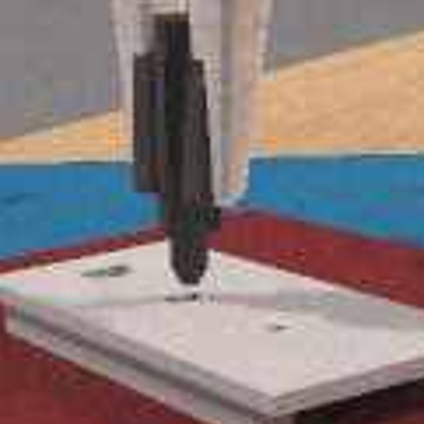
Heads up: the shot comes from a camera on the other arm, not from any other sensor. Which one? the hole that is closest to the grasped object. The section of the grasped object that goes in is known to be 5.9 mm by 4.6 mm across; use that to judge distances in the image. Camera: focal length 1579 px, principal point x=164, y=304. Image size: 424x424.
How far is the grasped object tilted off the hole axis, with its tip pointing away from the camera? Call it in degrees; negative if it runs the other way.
8

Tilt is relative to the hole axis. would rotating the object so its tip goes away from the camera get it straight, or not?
no
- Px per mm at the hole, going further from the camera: 1.6
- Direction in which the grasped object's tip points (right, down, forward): [0.01, 0.93, 0.38]

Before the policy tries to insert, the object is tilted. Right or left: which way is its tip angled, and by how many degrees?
Left, 4 degrees
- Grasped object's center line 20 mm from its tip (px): x=189, y=157

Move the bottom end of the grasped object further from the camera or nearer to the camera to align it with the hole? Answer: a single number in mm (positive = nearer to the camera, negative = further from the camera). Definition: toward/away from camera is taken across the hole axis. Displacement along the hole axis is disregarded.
0.5
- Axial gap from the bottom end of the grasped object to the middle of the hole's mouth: 2.1 mm

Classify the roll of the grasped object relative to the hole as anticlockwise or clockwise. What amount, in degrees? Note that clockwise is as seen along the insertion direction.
Can't tell exactly from this view: probably between 33 degrees clockwise and 9 degrees anticlockwise. I'd look again from closer, or from another side.

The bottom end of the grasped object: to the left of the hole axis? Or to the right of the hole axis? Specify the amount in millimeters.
Right, 1.1 mm

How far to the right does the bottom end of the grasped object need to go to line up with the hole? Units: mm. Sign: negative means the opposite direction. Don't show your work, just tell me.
-1.1
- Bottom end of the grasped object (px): x=189, y=282
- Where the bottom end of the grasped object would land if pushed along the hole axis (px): x=190, y=295
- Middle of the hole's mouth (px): x=184, y=297
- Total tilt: 9 degrees
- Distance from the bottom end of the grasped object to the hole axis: 1.2 mm
